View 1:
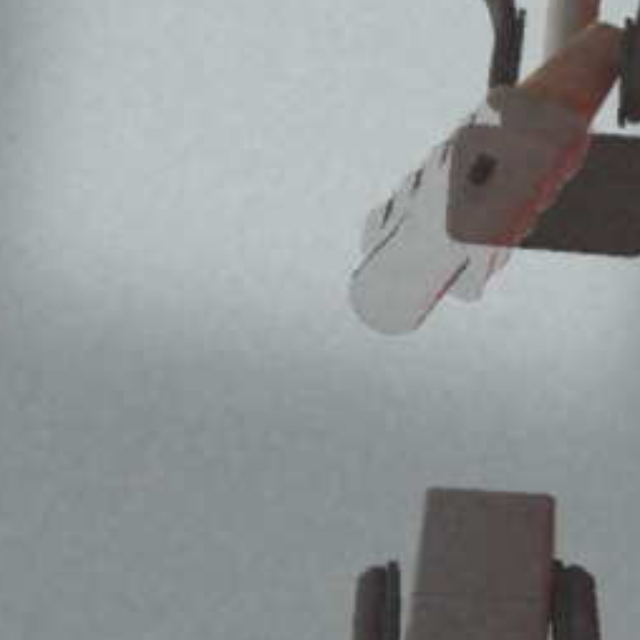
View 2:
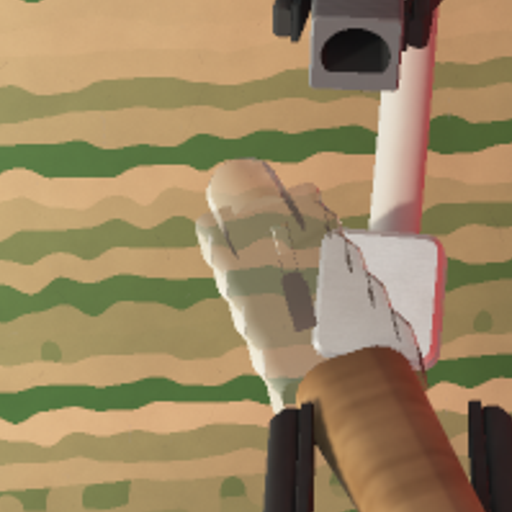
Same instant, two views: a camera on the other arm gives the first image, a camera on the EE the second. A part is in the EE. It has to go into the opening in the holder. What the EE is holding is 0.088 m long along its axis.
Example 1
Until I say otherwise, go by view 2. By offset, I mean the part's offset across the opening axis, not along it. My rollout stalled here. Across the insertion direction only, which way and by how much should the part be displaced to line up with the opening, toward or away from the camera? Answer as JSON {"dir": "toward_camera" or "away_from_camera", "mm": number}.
{"dir": "toward_camera", "mm": 1.3}
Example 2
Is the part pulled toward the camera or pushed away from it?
pushed
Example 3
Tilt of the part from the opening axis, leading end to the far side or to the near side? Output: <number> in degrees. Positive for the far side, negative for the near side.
+21
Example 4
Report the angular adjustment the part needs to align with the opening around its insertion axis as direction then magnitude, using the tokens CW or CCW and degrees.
CW 12
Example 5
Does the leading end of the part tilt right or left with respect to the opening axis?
left
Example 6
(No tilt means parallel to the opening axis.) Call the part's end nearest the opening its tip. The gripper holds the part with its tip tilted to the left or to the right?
The tip is tilted to the left.
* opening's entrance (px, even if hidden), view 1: (491, 522)
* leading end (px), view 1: (385, 299)
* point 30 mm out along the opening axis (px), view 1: (512, 301)
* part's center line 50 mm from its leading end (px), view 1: (529, 134)
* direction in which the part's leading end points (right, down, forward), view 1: [-0.40, 0.48, -0.78]
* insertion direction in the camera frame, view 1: [-0.12, 0.78, -0.61]
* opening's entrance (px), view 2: (355, 56)
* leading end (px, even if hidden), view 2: (242, 189)
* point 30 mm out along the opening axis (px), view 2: (352, 196)
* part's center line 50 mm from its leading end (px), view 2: (343, 369)
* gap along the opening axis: 28.5 mm
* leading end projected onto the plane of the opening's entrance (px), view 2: (255, 57)
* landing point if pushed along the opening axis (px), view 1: (351, 508)
